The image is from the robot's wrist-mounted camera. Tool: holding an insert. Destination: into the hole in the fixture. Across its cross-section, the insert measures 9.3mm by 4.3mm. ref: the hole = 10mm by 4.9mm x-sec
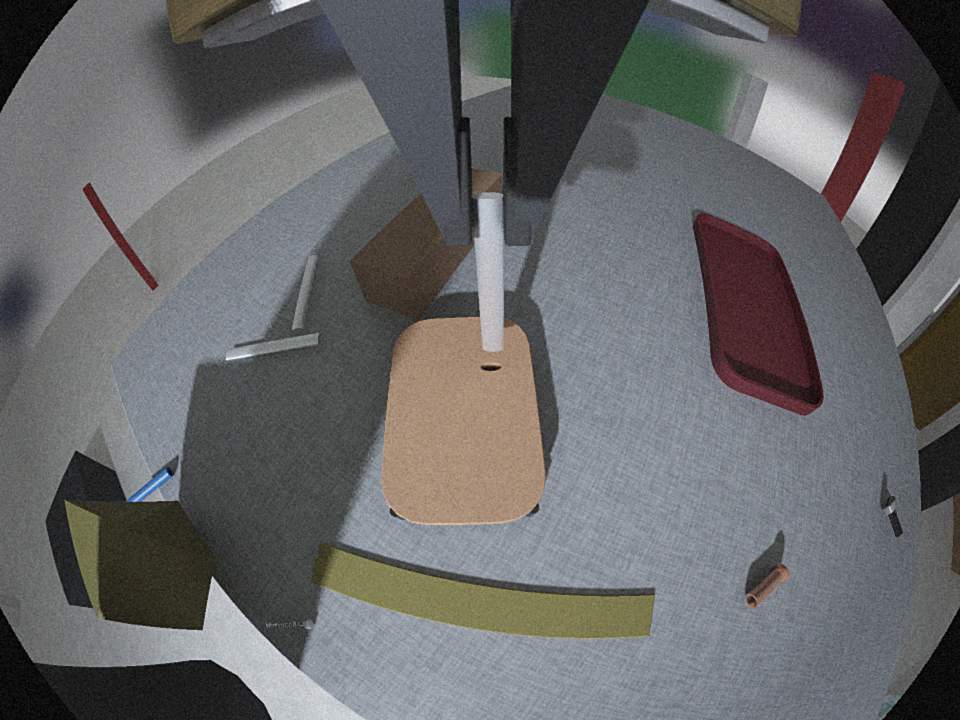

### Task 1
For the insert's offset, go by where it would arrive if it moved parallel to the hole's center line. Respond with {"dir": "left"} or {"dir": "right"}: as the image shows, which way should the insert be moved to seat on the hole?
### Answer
{"dir": "left"}

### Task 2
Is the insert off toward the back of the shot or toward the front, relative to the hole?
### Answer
Toward the back

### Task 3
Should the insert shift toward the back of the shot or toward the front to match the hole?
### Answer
Toward the front

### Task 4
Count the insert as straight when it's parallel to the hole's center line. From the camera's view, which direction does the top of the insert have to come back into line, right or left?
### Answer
Right

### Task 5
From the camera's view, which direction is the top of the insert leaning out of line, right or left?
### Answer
Left
